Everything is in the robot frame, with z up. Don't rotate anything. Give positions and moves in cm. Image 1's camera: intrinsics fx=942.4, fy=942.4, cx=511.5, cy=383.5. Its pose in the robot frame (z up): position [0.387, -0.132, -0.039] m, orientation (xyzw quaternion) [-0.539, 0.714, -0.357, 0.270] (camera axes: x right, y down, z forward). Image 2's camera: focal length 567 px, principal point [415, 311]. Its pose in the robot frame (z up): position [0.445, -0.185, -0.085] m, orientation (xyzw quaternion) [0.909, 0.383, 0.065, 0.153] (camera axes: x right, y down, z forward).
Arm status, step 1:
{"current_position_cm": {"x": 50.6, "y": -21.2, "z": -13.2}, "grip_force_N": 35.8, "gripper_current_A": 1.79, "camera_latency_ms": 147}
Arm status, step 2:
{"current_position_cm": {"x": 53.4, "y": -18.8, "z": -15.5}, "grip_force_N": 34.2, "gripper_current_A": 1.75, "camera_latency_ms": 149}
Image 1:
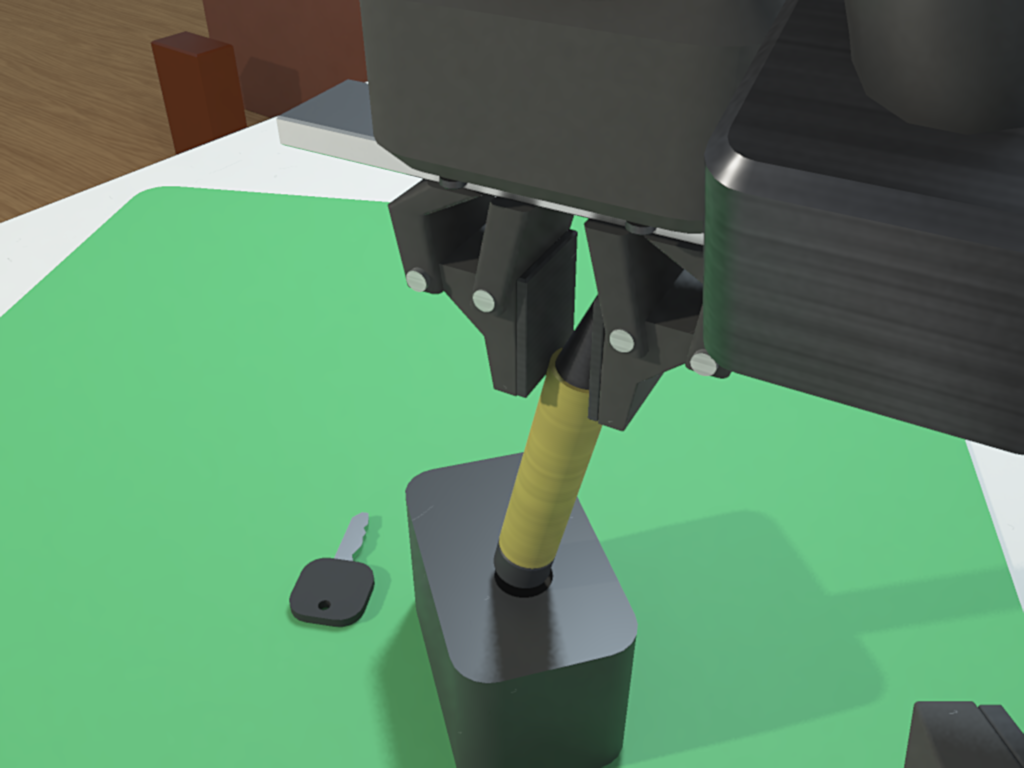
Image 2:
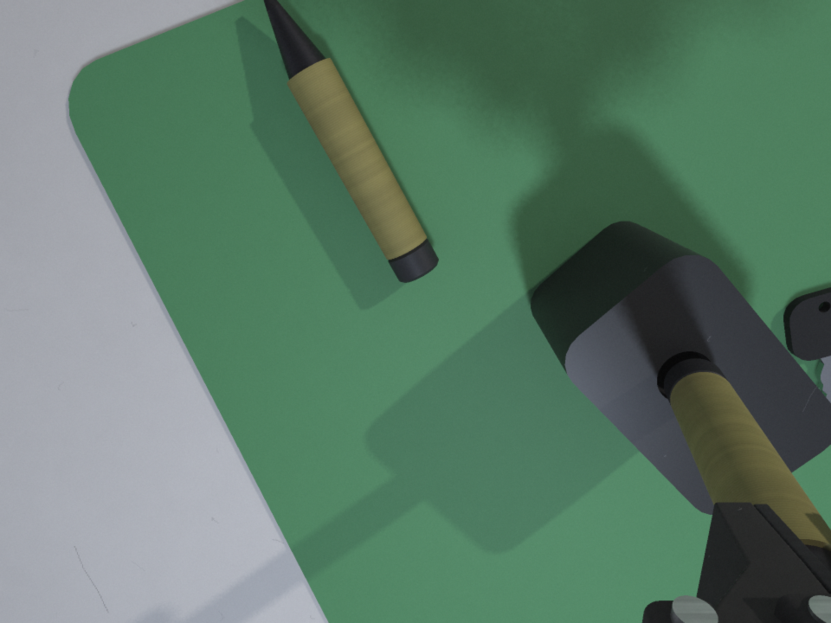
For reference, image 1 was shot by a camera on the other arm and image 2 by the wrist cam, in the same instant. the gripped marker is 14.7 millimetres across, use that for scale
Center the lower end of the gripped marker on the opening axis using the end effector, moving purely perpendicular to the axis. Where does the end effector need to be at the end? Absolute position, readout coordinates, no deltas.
{"x": 53.3, "y": -18.8, "z": -15.5}
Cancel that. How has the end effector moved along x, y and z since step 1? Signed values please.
{"x": 2.8, "y": 2.4, "z": -2.3}
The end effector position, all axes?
{"x": 53.4, "y": -18.8, "z": -15.5}
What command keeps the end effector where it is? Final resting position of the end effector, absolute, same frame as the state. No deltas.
{"x": 53.4, "y": -18.8, "z": -15.5}
